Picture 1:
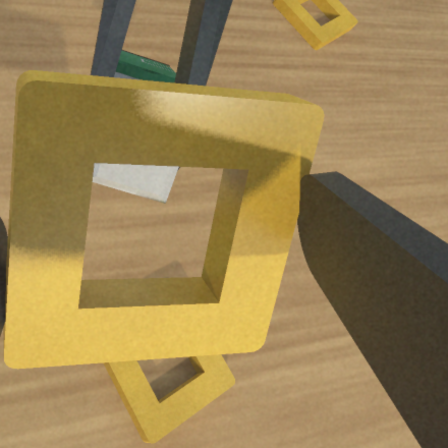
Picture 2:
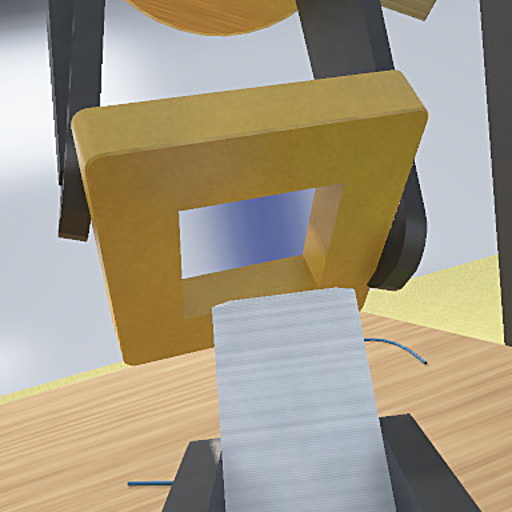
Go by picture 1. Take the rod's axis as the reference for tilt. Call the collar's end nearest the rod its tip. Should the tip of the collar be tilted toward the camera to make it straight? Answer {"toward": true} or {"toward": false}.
{"toward": false}
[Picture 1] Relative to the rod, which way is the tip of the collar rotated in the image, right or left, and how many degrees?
Left, 13 degrees
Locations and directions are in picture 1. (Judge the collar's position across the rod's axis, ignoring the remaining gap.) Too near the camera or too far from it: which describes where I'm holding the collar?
Too far from it.
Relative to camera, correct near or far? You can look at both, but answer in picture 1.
Near
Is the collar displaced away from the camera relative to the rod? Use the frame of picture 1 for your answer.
Yes
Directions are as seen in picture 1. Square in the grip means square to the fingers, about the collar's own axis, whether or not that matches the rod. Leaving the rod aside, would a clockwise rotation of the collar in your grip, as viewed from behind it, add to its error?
Yes
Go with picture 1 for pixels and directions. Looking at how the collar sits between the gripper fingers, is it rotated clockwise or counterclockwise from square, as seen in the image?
Clockwise
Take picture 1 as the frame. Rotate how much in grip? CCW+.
+15°
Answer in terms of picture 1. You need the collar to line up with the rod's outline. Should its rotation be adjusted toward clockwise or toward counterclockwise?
It should be adjusted toward clockwise.
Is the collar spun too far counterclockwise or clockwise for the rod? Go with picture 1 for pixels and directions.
Counterclockwise
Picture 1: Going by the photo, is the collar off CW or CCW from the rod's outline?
It's off 11° CCW.
